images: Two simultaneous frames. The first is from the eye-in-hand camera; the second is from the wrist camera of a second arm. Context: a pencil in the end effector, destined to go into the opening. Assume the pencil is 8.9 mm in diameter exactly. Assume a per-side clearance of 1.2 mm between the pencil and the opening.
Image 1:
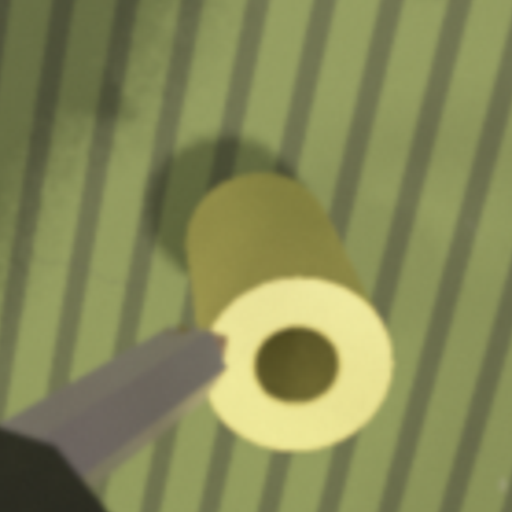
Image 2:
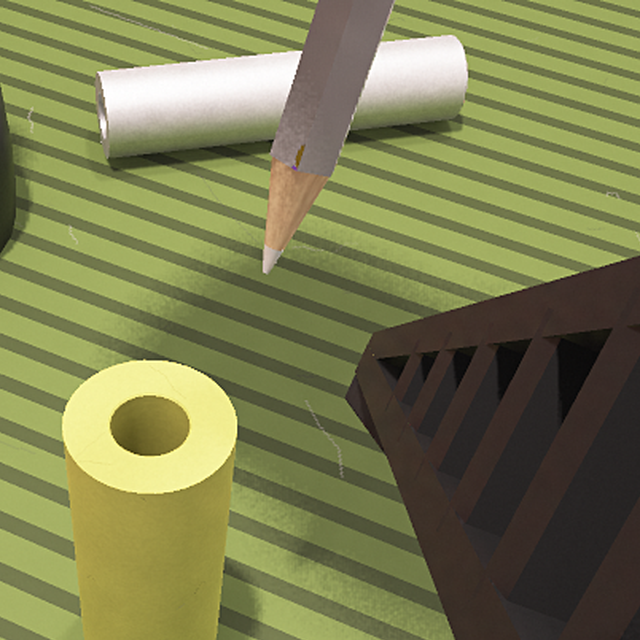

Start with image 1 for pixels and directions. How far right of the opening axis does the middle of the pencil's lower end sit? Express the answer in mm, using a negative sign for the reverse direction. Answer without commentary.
-7.6
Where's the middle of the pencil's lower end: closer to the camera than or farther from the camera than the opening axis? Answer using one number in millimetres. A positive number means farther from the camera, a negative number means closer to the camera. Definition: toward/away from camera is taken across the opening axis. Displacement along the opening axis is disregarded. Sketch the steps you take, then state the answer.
Image 1: leading end at (225, 337), opening at (296, 366)
Image 2: leading end at (265, 271), opening at (150, 423)
Let g be the gap along the axis, d the offset away from image 1's camera, and s the offset to the right in image 1
s ≈ -7.6 mm
In image 1 it looks -5.4 mm out along the axis: 0.38 g + 0.92 d + 0.05 s = -5.4
In image 2 it looks 19.4 mm out along the axis: 0.65 g + 0.03 d - 0.76 s = 19.4
Solving: g = 21.6 mm, d = -14.4 mm
Final answer: -14.4
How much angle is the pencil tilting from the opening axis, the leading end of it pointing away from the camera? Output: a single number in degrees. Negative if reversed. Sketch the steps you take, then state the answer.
Leading end at (225, 337)
30 mm back along its center line: (143, 392)
If it were straight, that would be at (245, 444)
The difference has a component of 64.1 px closer to the camera
At about 9.33 px/mm, that's 64.1 / 9.33 = 6.9 mm
Its back end leans asin(6.9 / 30) = 13° that way, so its leading end points farther from the camera
Final answer: 13
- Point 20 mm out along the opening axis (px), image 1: (314, 427)
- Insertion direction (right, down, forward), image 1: [0.13, -0.31, 0.94]
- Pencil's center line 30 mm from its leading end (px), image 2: (347, 28)
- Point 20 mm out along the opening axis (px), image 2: (149, 319)
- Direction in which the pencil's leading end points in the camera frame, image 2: [-0.26, 0.74, 0.62]
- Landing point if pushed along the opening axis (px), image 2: (252, 387)
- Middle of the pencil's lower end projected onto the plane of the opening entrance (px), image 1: (214, 279)
